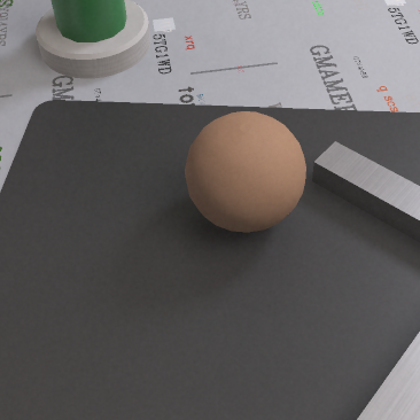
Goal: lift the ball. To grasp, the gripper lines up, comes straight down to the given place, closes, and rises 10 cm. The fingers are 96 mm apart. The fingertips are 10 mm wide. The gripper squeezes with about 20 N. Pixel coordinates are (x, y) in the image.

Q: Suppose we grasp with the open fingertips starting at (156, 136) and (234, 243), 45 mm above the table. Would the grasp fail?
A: Yes
